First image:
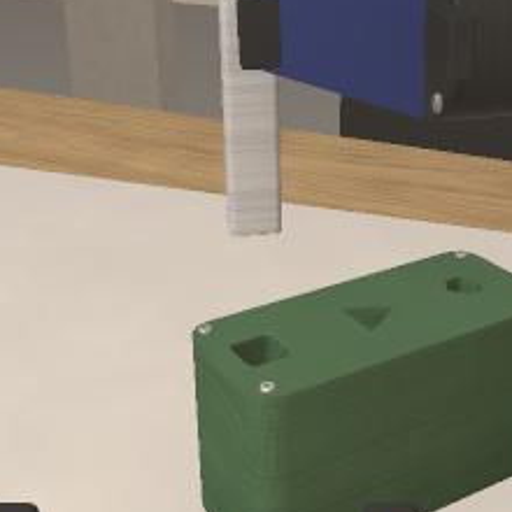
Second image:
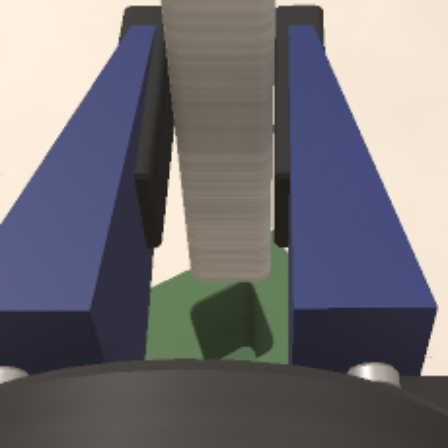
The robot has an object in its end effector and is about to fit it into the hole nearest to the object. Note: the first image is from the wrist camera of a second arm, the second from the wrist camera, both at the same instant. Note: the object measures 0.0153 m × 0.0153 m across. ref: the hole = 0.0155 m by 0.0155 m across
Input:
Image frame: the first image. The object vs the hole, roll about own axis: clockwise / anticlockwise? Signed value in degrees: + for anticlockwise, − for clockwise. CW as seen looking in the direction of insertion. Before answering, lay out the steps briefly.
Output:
Across its leading end, its midline runs from (228, 226) to (279, 223)
Matched to the hole, that would run from (231, 230) to (276, 219)
So it's rolled about 24° clockwise
=> -24
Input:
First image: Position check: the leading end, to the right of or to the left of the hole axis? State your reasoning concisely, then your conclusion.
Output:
Leading end at (254, 225), hole at (261, 349)
Gap along the axis ≈ 41.7 mm
Pushed straight in, it lands at (257, 348)
Its miss has a component of 3.3 px to the left
Scale that way ≈ 3.21 px/mm
Offset = 3.3 / 3.21 = 1.0 mm
=> Left
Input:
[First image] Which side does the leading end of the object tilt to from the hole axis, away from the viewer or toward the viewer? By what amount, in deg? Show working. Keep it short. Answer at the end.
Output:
If it were straight, the object would be seen about 67° from end-on
It's seen about 67° from end-on
Its tail end leans 67 - 67 = 0°
=> 0°
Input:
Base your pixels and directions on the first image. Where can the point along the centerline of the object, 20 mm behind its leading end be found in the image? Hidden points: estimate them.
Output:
(252, 161)
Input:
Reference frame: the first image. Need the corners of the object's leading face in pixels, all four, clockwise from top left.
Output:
(226, 217), (277, 214), (282, 234), (230, 237)
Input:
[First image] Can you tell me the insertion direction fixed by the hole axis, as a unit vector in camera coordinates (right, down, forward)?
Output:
[0.02, 0.93, 0.38]
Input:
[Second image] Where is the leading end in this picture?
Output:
(231, 238)
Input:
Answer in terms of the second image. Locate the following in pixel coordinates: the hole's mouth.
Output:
(231, 327)
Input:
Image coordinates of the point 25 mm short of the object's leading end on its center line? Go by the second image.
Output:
(229, 175)
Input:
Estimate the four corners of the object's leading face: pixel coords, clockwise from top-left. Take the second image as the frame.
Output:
(196, 198), (270, 198), (270, 281), (189, 281)
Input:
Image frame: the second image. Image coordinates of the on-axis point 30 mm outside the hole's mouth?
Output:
(228, 269)
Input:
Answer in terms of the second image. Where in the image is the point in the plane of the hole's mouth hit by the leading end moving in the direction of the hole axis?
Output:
(235, 322)
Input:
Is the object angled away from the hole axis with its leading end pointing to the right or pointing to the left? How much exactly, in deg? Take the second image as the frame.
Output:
0°
